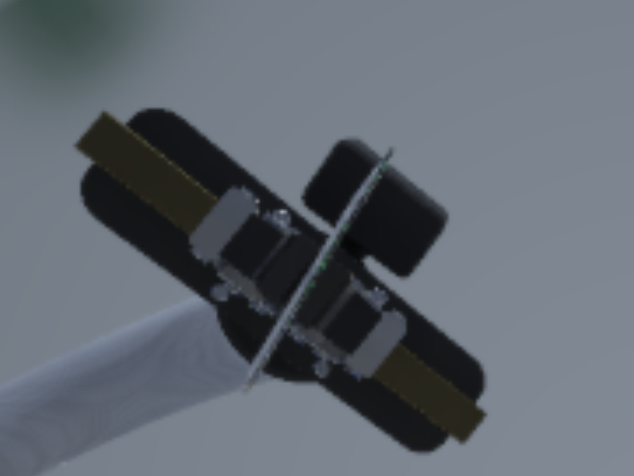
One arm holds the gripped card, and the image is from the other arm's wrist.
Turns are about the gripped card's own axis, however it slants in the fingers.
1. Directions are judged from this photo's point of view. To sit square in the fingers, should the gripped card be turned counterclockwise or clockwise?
clockwise
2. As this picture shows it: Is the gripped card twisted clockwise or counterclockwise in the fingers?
counterclockwise
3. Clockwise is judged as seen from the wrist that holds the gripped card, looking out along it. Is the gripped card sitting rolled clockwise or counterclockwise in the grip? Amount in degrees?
clockwise, 7°
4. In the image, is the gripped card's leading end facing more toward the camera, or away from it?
toward
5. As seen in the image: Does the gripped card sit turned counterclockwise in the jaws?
yes
